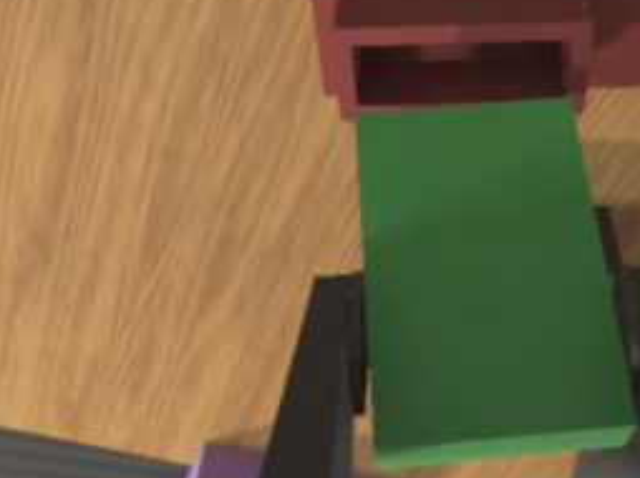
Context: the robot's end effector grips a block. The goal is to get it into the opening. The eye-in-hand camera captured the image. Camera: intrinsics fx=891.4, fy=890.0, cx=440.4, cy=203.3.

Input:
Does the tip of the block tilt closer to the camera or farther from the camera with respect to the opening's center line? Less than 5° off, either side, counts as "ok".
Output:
closer

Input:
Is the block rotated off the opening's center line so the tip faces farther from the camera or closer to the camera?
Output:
closer

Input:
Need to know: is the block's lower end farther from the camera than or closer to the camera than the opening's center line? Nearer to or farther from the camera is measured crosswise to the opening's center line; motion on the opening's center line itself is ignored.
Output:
farther

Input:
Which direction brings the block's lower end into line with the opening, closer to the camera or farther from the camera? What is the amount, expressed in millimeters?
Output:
closer, 5.3 mm

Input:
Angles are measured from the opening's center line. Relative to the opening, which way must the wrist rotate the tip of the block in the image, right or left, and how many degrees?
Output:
Right, 3 degrees

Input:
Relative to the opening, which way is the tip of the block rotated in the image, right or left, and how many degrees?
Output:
Left, 3 degrees

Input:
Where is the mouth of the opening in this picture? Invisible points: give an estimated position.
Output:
(461, 73)

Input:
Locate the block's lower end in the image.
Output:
(462, 123)

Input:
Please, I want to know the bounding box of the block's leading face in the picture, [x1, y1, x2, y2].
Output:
[354, 96, 570, 149]

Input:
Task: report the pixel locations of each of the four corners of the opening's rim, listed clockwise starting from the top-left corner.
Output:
(350, 46), (572, 39), (567, 100), (357, 106)

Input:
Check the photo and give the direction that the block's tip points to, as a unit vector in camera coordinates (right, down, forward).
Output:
[-0.09, -0.87, 0.49]

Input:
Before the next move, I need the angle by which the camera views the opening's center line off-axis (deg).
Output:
34°

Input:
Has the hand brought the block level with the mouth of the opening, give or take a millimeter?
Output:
no

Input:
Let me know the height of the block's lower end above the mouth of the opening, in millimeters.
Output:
9.8 mm

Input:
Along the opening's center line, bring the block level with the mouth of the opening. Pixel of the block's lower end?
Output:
(460, 95)
